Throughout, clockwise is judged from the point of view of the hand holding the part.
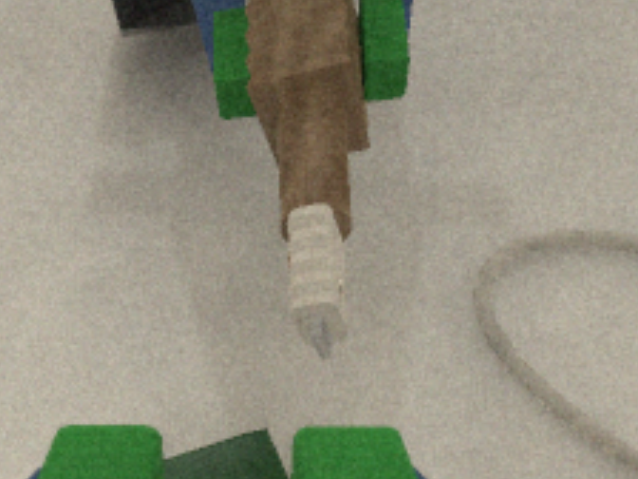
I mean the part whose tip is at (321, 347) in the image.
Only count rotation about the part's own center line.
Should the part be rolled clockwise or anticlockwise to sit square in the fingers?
Anticlockwise
